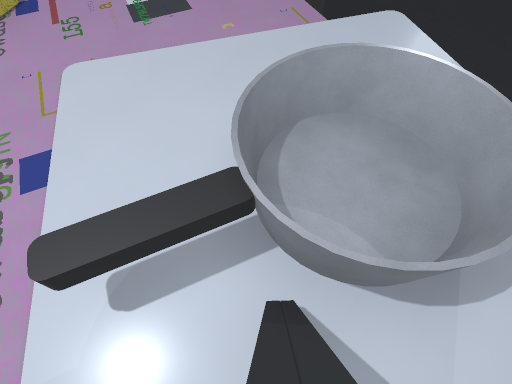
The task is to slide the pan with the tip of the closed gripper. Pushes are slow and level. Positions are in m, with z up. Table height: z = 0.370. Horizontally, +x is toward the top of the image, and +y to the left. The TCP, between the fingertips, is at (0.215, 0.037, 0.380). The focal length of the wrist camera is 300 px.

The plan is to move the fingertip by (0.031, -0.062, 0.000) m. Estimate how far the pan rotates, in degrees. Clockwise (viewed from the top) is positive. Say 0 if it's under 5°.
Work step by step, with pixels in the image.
The push goes from (279, 305) to (388, 247).
In the image, it goes mostly right.
The center of mass is at (353, 169). Projected to the push's height, it's at (350, 177).
The push's line passes below the center of mass.
Pushing right, below the center of mass, turns it counterclockwise.
Answer: -21
